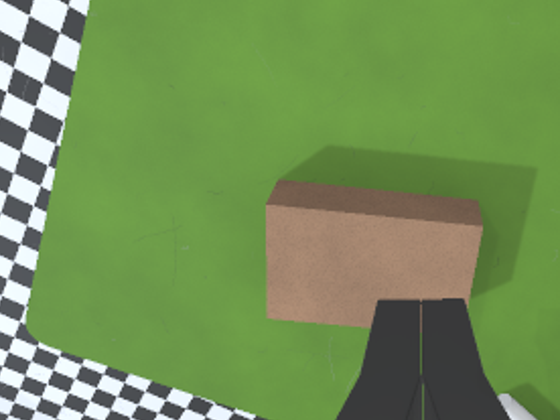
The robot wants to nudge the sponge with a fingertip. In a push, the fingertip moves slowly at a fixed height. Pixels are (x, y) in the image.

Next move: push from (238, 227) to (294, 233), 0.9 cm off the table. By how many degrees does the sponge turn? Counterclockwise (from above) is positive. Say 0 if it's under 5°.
0
